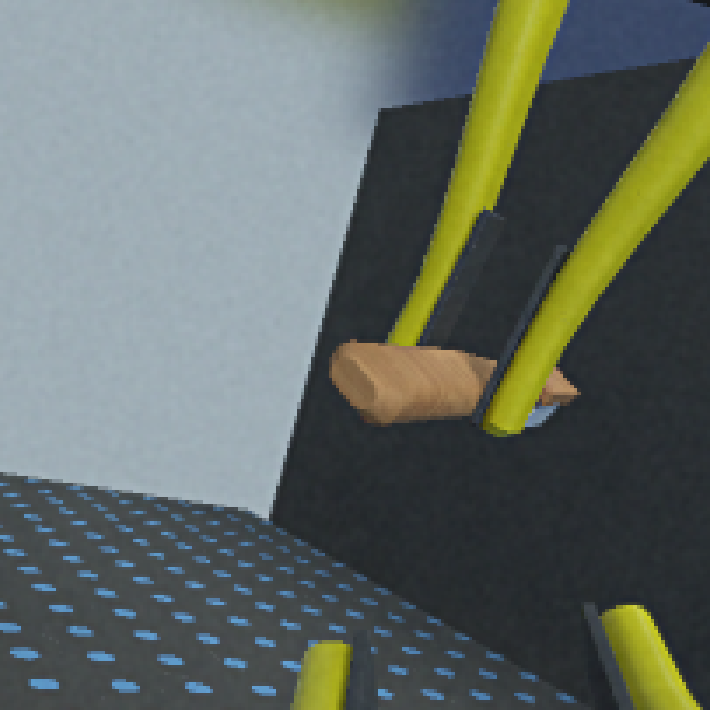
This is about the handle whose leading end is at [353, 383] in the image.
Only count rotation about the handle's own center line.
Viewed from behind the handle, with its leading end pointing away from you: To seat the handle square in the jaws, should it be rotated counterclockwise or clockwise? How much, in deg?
18° clockwise
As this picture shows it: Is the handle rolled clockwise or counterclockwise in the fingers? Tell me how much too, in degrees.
18° clockwise
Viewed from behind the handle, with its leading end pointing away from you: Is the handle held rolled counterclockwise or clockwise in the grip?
Counterclockwise
